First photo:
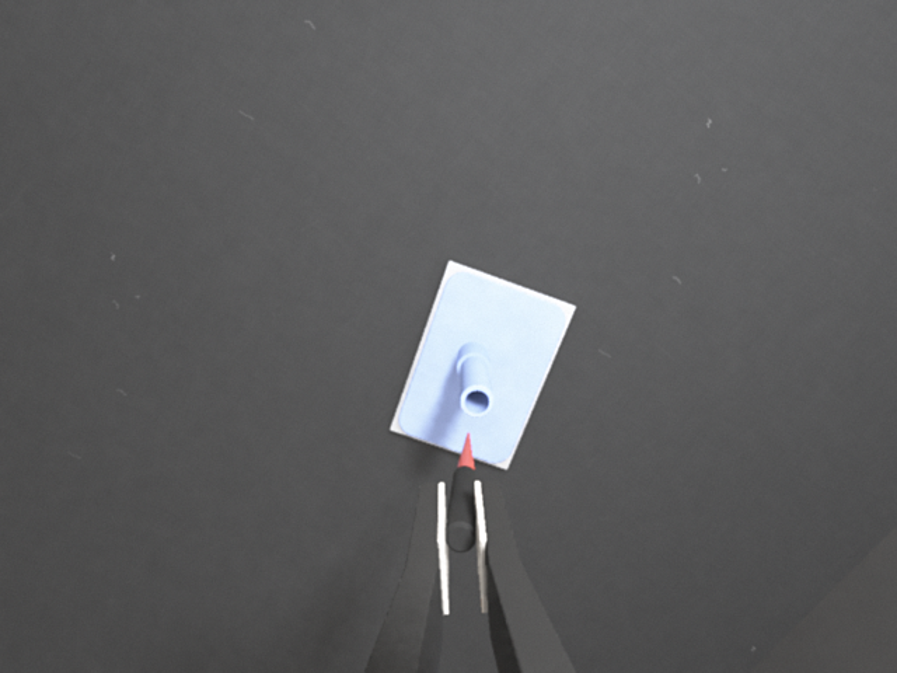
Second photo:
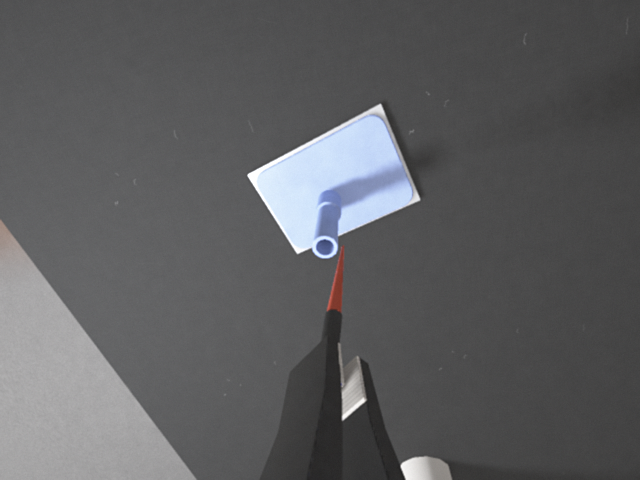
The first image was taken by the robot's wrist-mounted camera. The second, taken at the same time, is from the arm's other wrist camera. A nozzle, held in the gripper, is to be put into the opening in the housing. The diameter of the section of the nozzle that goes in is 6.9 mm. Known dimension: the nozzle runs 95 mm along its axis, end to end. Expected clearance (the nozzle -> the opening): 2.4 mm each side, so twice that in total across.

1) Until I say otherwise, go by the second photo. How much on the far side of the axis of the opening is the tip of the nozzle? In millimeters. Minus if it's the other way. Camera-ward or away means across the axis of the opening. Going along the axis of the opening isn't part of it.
-6.4

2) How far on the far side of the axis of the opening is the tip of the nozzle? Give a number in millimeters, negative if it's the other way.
-6.4

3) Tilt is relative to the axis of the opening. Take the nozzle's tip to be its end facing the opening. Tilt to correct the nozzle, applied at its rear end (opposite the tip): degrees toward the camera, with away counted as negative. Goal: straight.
8°

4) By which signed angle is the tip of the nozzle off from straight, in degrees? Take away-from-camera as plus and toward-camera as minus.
-8°

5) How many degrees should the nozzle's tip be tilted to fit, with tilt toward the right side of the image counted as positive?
-4°

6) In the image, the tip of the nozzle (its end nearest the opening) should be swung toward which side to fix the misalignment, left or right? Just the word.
left

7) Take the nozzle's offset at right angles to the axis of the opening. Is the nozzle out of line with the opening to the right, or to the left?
right

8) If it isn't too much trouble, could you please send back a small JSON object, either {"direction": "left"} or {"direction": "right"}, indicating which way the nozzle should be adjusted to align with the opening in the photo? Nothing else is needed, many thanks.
{"direction": "left"}

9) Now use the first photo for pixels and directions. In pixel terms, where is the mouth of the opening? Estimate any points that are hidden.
[477, 401]

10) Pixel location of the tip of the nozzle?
[468, 433]

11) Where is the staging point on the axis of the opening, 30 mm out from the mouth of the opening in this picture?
[479, 428]

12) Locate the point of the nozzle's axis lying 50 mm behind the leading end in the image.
[465, 473]

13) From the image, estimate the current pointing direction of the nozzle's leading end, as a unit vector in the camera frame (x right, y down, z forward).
[0.07, -0.06, 1.00]

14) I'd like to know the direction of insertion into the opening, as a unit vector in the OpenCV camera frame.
[0.03, -0.22, 0.98]

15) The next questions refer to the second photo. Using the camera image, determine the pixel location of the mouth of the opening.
[324, 247]

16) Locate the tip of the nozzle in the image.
[343, 246]

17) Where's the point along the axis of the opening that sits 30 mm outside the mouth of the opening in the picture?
[322, 273]

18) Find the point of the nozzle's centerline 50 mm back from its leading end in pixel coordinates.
[334, 309]

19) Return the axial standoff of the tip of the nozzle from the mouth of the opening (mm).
9.2 mm

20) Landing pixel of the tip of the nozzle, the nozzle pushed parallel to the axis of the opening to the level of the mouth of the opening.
[343, 239]

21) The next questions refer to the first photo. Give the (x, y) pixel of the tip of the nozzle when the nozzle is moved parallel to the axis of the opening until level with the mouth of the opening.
[468, 425]

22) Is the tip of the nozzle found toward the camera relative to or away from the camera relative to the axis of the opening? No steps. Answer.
away

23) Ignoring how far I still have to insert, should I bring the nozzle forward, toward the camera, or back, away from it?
I should bring it forward.

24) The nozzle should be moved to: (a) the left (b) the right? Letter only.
b

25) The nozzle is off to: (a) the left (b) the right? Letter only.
a

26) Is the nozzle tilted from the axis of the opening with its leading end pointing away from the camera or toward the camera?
away

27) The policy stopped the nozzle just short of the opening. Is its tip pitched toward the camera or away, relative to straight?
Its tip is pitched away from the camera.
